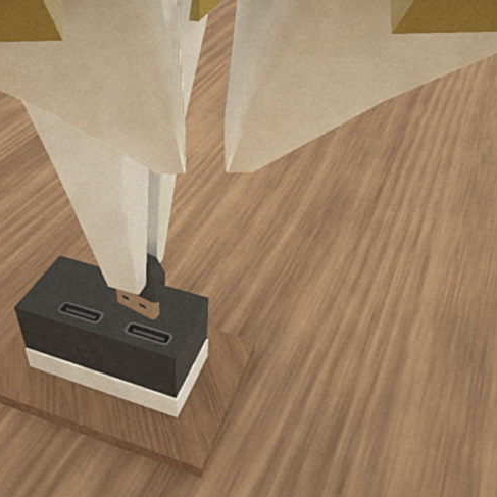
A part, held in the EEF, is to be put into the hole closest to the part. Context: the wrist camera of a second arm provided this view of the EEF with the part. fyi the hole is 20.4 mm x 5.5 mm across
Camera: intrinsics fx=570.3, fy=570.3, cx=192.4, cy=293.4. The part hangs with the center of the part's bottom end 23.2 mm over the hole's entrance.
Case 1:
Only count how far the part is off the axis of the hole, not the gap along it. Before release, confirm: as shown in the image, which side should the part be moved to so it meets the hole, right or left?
Right

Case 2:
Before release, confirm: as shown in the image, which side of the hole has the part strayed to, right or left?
Left
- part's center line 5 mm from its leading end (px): (137, 299)
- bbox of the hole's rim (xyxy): [127, 324, 169, 342]
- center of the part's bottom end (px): (138, 307)

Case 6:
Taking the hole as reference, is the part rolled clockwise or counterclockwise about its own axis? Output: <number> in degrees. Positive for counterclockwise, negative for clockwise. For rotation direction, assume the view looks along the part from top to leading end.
-11
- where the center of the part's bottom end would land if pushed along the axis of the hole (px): (141, 343)

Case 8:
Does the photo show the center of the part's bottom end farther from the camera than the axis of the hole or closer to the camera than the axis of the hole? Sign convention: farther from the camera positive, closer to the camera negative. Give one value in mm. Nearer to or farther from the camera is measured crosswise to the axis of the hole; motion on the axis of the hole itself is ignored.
-5.8
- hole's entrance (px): (148, 333)
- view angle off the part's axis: 44°

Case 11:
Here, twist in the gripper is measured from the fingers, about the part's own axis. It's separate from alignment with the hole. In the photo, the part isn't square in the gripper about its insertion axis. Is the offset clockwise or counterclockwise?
Clockwise

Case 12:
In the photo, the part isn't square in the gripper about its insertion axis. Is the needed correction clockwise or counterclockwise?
Counterclockwise
